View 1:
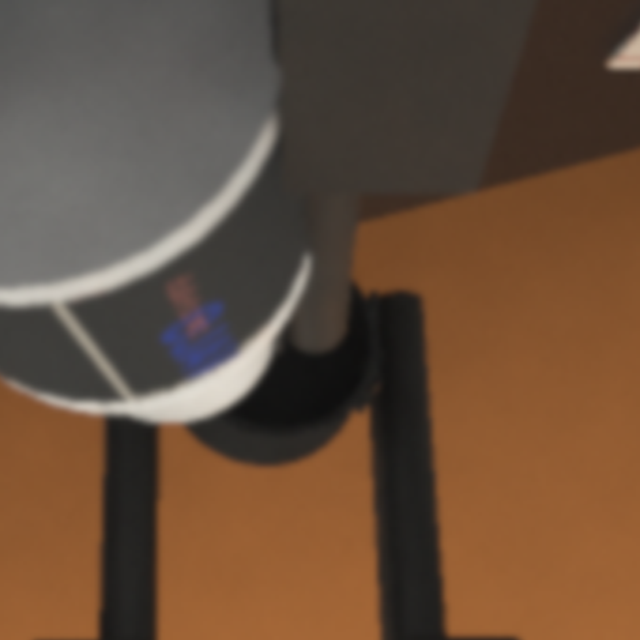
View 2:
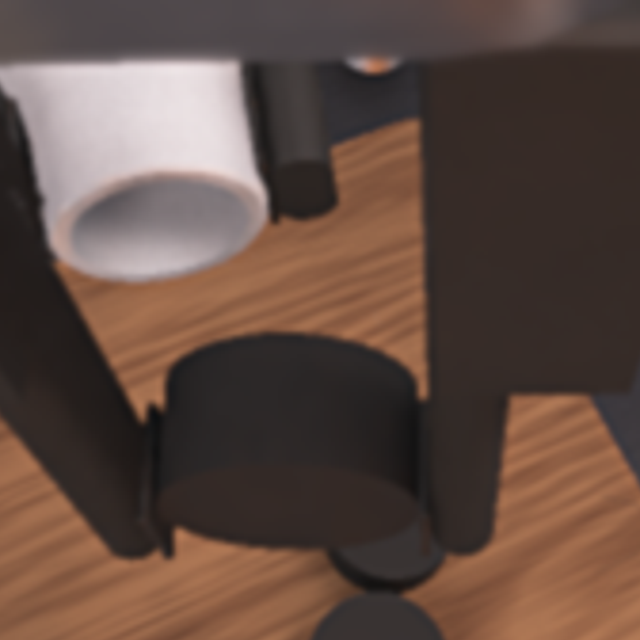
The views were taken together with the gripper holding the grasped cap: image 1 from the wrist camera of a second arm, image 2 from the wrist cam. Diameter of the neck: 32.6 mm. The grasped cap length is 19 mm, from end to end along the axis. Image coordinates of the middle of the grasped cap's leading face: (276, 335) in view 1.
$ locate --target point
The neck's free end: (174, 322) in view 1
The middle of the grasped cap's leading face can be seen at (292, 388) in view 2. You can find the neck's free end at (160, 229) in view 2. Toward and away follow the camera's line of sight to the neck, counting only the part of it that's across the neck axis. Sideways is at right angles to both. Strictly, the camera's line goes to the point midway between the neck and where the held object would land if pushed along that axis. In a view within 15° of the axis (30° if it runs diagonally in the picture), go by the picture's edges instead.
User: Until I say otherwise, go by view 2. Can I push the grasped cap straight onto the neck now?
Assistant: Not yet. Tilt the grasped cap's rear end 13 degrees right and 3 degrees away from the camera, pivoting on its leading end. Move the grasped cap 14.1 mm left and 5.1 mm toward the camera. Then slide it straight on.
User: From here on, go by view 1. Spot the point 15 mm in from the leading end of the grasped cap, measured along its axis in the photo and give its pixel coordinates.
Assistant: (265, 364)
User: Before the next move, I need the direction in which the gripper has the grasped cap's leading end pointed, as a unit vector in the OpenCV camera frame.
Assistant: [0.15, -0.36, -0.92]
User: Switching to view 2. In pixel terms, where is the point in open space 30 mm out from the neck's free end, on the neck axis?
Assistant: (198, 413)
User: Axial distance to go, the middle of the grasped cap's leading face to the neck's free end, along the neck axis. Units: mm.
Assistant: 27.2 mm
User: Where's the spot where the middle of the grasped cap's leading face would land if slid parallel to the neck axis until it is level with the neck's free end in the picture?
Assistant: (256, 228)
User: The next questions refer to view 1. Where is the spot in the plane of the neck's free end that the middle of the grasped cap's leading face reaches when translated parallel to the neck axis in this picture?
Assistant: (261, 283)
